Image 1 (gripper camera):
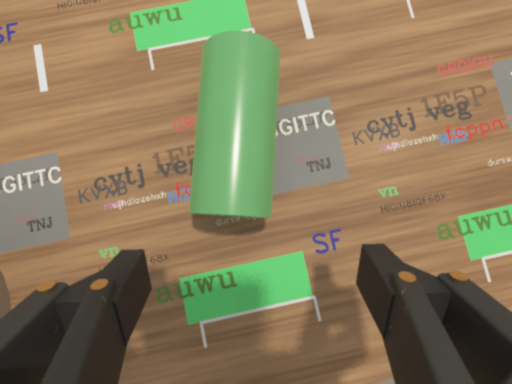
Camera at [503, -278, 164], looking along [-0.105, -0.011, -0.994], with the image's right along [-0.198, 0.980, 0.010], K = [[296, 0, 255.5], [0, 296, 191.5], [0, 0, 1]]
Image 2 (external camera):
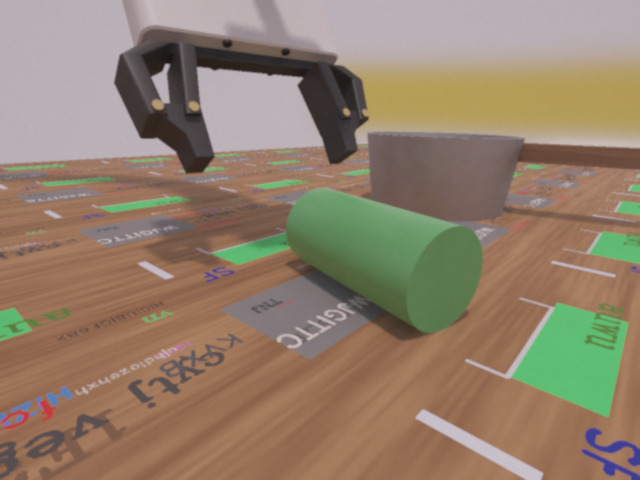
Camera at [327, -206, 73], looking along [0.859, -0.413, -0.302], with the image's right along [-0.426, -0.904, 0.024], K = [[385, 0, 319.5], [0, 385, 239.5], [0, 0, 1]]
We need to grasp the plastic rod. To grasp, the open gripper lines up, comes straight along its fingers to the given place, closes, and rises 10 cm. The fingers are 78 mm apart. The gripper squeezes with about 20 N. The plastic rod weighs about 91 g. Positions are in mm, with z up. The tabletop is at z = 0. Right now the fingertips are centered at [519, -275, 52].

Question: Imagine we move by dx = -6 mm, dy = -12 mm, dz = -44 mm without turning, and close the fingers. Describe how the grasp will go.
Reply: The fingers miss it, and close on air.

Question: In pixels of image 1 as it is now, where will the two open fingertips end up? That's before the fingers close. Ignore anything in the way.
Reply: [158, 240] and [308, 236]

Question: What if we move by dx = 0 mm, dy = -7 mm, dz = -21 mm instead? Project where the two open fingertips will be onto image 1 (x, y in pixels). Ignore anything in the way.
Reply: [149, 259] and [326, 255]

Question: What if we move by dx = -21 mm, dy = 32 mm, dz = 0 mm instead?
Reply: [244, 231] and [450, 226]

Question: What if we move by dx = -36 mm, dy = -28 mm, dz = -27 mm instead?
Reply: [129, 173] and [292, 169]

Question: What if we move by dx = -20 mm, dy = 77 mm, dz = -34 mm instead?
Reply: [336, 248] and [494, 245]

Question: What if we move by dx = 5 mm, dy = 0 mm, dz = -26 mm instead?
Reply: [165, 272] and [336, 268]

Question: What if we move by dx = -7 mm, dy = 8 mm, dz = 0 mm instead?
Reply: [173, 255] and [382, 250]

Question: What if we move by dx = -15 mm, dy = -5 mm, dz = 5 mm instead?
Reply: [140, 227] and [358, 223]

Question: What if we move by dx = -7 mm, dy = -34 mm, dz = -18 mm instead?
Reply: [89, 230] and [269, 226]
